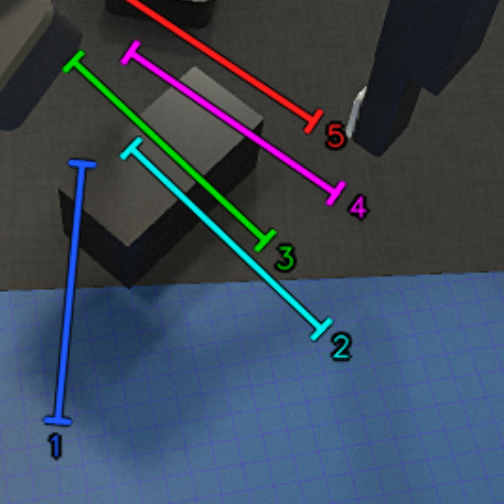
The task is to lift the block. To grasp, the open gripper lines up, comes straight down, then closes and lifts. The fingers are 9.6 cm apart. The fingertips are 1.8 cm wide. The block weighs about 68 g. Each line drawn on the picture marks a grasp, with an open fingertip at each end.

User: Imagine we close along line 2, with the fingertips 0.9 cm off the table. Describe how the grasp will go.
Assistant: It's held firmly, and lifts cleanly.
